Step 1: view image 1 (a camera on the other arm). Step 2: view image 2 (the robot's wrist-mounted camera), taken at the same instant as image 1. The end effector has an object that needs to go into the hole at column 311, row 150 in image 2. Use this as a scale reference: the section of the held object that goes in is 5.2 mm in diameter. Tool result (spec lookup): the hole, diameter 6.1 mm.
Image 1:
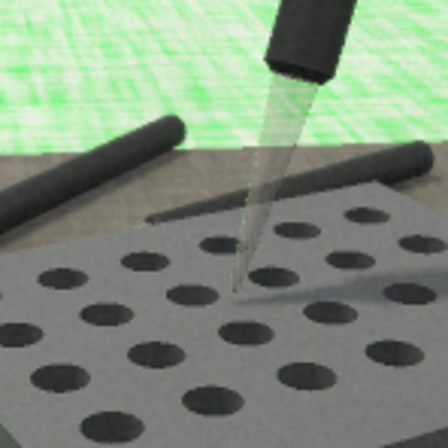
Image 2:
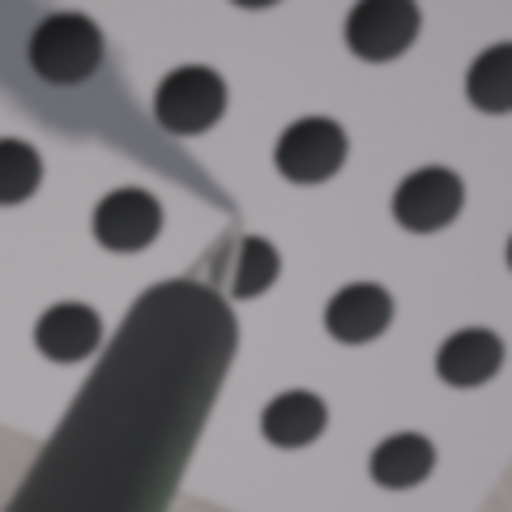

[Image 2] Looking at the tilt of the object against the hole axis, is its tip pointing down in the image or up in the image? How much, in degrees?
down, 1°
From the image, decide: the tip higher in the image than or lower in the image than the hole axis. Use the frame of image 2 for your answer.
lower
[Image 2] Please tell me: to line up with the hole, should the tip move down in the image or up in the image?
up
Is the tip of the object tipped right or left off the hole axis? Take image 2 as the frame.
right
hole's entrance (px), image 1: (246, 333)
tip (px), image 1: (233, 291)
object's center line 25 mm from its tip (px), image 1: (299, 67)
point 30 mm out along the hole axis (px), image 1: (263, 49)
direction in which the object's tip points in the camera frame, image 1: [-0.26, 0.94, 0.21]
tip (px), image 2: (239, 221)
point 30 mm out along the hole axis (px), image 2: (437, 297)
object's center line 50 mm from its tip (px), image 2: (95, 497)
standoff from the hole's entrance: 1 mm
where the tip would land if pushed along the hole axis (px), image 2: (235, 215)
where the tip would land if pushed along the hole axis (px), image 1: (233, 302)
